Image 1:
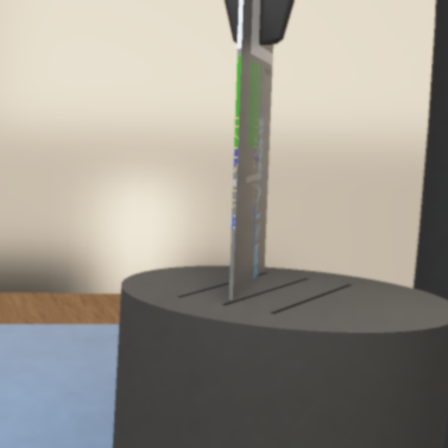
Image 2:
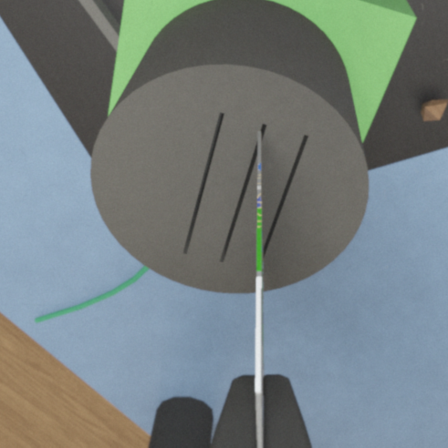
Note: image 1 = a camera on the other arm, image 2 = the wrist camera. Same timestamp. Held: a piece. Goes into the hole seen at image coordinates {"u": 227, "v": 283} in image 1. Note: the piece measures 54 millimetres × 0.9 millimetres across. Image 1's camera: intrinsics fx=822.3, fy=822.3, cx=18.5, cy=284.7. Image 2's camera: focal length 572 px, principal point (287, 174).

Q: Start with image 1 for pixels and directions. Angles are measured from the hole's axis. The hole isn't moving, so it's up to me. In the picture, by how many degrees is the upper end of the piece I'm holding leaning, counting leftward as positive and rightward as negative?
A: 3°
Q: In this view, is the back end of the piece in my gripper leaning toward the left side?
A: Yes
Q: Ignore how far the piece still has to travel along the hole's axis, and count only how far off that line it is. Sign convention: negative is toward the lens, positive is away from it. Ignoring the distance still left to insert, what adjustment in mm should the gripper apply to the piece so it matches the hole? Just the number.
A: 2
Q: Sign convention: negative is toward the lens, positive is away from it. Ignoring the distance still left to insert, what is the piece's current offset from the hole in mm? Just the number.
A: -2
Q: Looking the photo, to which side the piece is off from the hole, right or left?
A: Right
